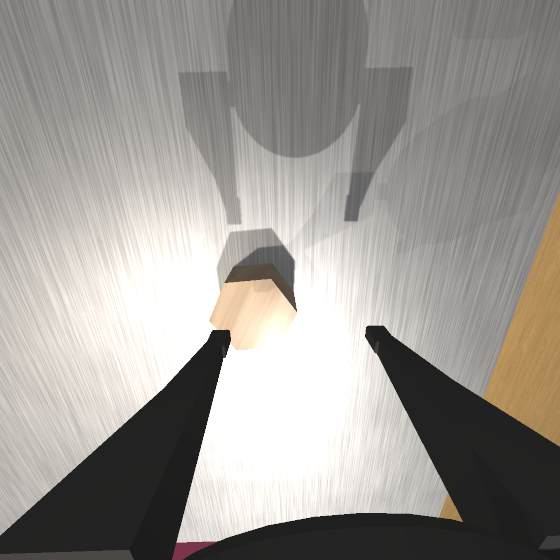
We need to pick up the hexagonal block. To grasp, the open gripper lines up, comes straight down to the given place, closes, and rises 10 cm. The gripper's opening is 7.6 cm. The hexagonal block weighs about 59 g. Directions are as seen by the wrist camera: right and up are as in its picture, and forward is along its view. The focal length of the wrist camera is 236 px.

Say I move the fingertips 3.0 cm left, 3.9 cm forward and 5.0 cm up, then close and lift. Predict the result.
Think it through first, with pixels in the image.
Open fingertips: [200, 254] and [305, 251]
Their height above the table: 1.8 cm
Way in: clear.
Between the pads: nothing. They close 1.1 cm to the side of it.
Answer: The fingers miss it, and close on air.

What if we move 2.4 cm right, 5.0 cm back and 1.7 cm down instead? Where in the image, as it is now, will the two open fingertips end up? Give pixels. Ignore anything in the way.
[268, 416] and [482, 410]

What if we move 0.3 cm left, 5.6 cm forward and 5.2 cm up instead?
[241, 253] and [336, 251]

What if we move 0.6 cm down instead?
[230, 345] and [365, 341]

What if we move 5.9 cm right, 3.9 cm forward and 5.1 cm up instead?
[322, 252] and [426, 249]
